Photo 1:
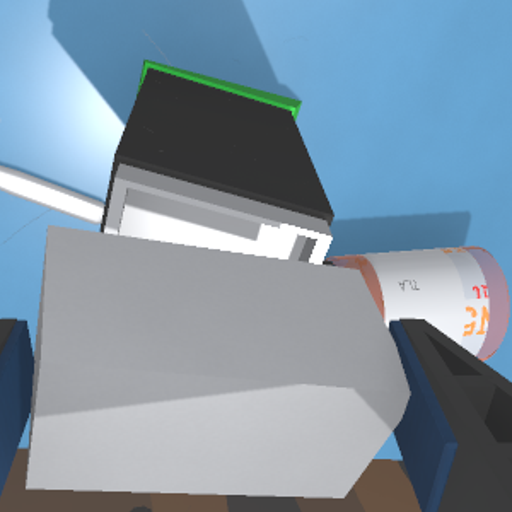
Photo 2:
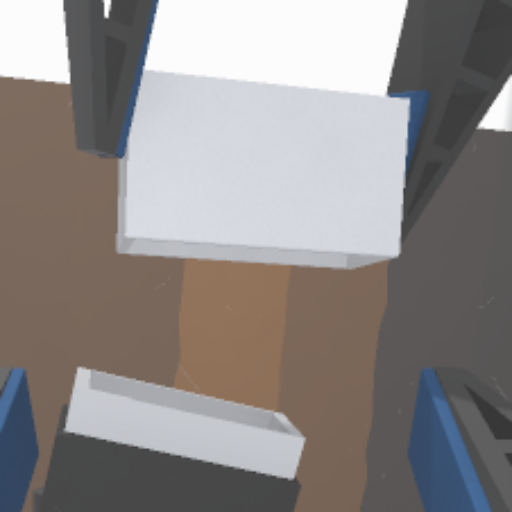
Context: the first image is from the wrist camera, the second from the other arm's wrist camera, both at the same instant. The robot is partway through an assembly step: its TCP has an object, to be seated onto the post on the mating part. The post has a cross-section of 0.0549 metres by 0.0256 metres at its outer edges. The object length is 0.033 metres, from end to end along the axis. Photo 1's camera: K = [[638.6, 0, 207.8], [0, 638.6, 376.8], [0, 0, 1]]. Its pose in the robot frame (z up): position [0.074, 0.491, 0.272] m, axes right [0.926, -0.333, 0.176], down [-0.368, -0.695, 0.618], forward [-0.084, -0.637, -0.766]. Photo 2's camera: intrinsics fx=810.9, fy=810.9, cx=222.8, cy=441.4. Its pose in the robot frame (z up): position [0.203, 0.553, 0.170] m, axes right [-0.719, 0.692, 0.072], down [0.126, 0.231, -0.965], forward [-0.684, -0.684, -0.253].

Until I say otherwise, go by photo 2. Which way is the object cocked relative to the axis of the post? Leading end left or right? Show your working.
Leading end at [250, 255]
30 mm back along its center line: [257, 120]
If it were straight, that would be at [285, 121]
The difference has a component of 27.8 px left
At about 4.47 px/mm, that's 27.8 / 4.47 = 6.2 mm
Its back end leans asin(6.2 / 30) = 12° that way, so its leading end points right
Answer: right
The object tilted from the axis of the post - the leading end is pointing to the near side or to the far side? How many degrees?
near side, 7°
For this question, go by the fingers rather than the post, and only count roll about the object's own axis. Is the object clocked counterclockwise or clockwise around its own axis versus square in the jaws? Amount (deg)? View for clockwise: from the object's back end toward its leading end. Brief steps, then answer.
Across its leading end, its midline runs from [120, 246] to [373, 263]
Square in the fingers, that would run from [127, 242] to [357, 266]
So it's rolled about 15° clockwise
Answer: clockwise, 15°
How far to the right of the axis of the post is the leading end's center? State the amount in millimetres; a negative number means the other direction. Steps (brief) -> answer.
Leading end at [250, 255], post at [187, 401]
Gap along the axis ≈ 37.5 mm
Pushed straight on, it lands at [210, 410]
Its miss has a component of 24.1 px right
Scale that way ≈ 4.13 px/mm
Offset = 24.1 / 4.13 = 5.8 mm
Answer: 5.8
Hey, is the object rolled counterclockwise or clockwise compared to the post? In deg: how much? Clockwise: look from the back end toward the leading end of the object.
counterclockwise, 1°
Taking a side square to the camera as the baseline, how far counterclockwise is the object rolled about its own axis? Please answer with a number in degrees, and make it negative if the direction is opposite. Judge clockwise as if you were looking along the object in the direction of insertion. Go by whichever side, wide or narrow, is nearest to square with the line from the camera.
12
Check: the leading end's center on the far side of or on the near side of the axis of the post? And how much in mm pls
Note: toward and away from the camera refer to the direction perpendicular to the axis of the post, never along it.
near side, 3.4 mm
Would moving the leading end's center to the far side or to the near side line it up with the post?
far side
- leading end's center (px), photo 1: [194, 310]
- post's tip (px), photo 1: [212, 255]
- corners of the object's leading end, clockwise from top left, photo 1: [47, 223], [358, 268], [302, 374], [34, 350]
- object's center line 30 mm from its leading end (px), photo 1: [216, 426]
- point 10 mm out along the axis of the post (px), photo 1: [212, 273]
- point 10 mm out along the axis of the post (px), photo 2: [197, 361]
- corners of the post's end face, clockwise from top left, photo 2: [77, 366], [282, 413], [305, 438], [74, 386]
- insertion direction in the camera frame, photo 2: [-0.25, 0.94, 0.22]
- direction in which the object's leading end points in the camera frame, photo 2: [-0.05, 0.99, 0.11]
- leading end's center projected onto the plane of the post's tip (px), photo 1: [196, 234]
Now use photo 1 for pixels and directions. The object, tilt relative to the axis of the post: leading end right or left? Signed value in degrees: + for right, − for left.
-8
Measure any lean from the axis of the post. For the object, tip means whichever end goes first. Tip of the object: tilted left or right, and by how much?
Left by 8°
